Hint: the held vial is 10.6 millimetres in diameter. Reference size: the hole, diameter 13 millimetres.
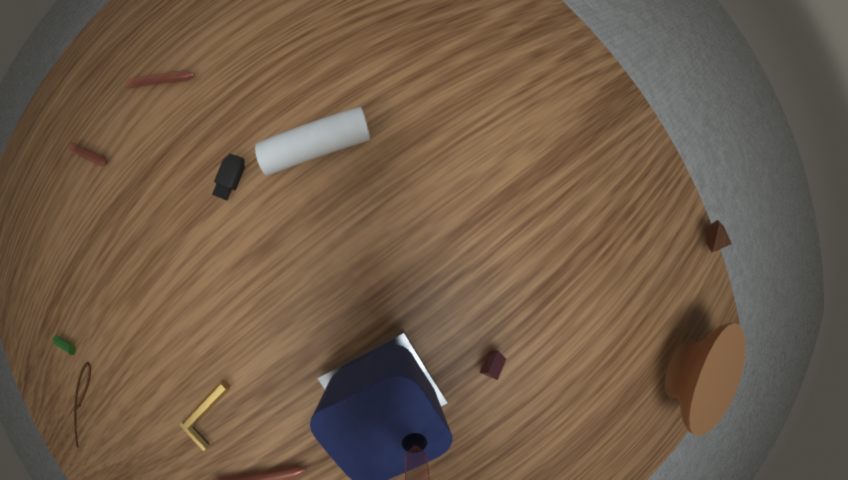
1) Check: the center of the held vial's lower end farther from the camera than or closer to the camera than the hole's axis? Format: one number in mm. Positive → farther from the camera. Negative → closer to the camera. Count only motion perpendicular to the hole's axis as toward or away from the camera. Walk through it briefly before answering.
Leading end at (415, 447), hole at (414, 443)
Gap along the axis ≈ 0.2 mm
Pushed straight in, it lands at (415, 447)
Its miss has a component of 3.9 px farther from the camera
Scale that way ≈ 1.53 px/mm
Offset = 3.9 / 1.53 = 2.5 mm
Final answer: 2.5
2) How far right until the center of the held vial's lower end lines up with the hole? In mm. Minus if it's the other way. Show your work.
Leading end at (415, 447), hole at (414, 443)
Gap along the axis ≈ 0.2 mm
Pushed straight in, it lands at (415, 447)
Its miss has a component of 0.3 px right
Scale that way ≈ 2.0 px/mm
Offset = 0.3 / 2.0 = 0.2 mm
Final answer: -0.2
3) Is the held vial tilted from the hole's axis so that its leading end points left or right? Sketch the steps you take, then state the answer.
Leading end at (415, 447)
20 mm back along its center line: (416, 470)
If it were straight, that would be at (419, 470)
The difference has a component of 2.3 px left
At about 2.25 px/mm, that's 2.3 / 2.25 = 1.0 mm
Its rear end leans asin(1.0 / 20) = 3° that way, so its leading end points right
Final answer: Right
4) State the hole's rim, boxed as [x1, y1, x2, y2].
[401, 433, 427, 452]
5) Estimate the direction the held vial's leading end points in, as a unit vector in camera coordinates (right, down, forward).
[-0.06, 0.07, 1.00]
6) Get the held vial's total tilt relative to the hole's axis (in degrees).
3
